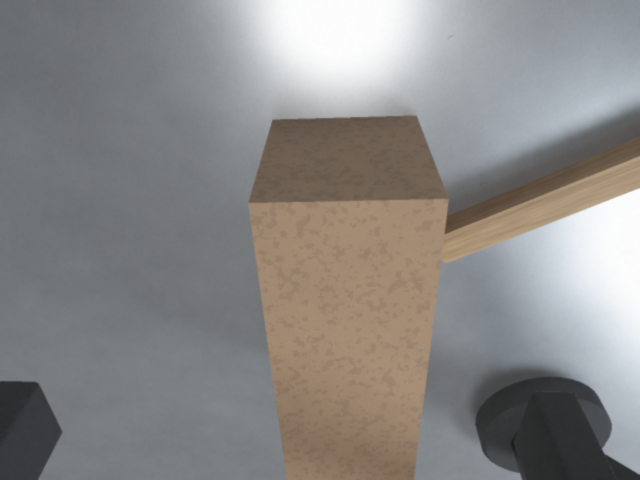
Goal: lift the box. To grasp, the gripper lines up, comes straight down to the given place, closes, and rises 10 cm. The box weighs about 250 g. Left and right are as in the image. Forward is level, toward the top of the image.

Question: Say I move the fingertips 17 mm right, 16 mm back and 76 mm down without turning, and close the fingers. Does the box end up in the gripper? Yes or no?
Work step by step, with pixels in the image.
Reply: Open fingertips: (205, 265) and (492, 270)
Their height above the table: 86 mm
Way in: clear.
Between the pads: nothing. They close 5 mm short of it.
Answer: No

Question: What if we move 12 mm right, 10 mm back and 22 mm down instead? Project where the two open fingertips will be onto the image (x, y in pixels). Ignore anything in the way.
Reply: (144, 364) and (532, 371)

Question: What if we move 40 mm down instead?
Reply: (116, 293) and (478, 299)

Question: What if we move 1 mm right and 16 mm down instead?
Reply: (85, 356) and (505, 363)

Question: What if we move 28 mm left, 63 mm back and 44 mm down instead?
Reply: (86, 412) and (369, 418)
